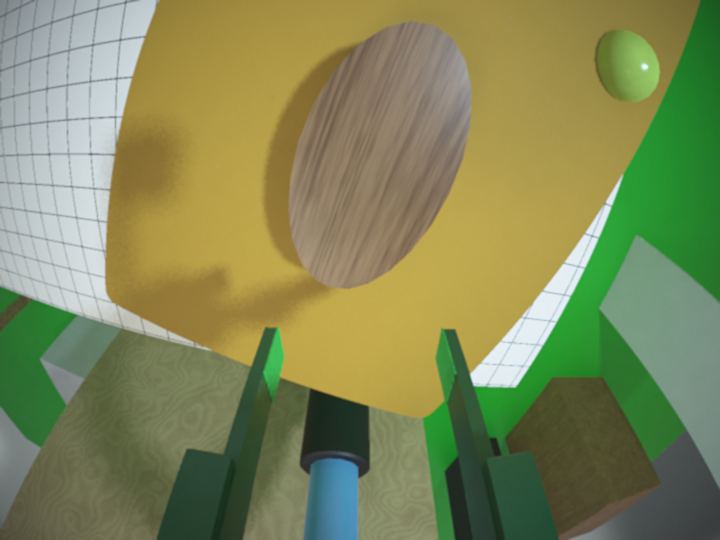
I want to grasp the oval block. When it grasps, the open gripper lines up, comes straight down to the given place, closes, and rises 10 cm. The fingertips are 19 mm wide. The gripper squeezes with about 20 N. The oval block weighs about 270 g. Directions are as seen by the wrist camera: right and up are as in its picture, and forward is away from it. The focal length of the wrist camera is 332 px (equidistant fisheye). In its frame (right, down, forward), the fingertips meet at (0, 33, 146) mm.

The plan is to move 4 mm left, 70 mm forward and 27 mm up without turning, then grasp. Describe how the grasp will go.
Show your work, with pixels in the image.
Open fingertips: (300, 278) and (408, 279)
Their height above the table: 29 mm
Way in: clear.
The fingers overlap it by 16 mm from their tips.
They only catch its edge, so the first finger pushes it aside.
Answer: A finger catches its edge, and pushes it aside.

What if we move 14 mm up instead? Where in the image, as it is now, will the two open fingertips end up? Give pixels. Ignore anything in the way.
(281, 312) and (439, 313)

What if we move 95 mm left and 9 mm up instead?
(118, 313) and (232, 322)

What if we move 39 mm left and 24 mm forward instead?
(223, 329) and (352, 334)

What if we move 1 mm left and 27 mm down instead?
(283, 397) and (434, 398)
